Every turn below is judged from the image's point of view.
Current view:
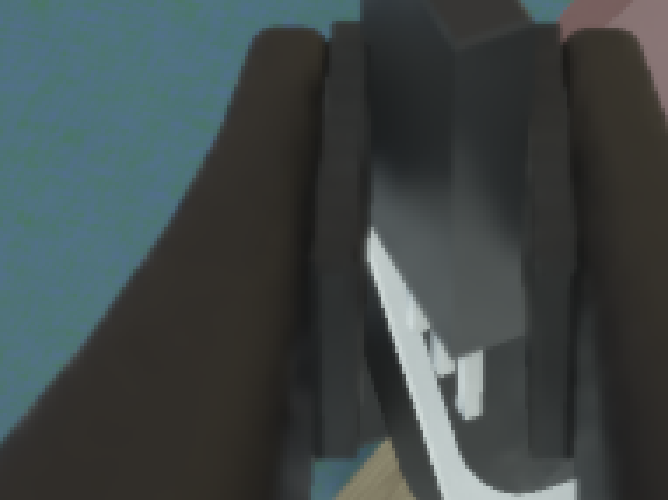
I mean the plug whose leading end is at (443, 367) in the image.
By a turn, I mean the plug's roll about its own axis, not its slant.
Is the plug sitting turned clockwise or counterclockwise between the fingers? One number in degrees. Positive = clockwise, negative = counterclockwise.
-25.6

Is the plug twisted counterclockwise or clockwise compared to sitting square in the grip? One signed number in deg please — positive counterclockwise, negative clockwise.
25.6
